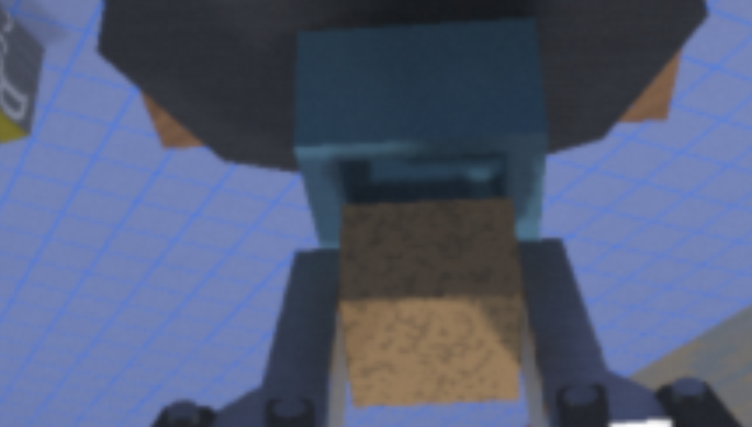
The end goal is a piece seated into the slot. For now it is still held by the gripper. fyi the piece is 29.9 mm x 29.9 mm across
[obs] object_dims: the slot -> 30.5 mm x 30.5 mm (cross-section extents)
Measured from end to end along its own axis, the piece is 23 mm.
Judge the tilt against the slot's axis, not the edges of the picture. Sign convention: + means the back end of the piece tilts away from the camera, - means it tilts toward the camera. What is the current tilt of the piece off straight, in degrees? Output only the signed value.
-16

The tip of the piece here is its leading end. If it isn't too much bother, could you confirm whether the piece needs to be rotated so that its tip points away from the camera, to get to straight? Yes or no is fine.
No

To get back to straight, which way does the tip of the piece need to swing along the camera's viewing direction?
Toward the camera
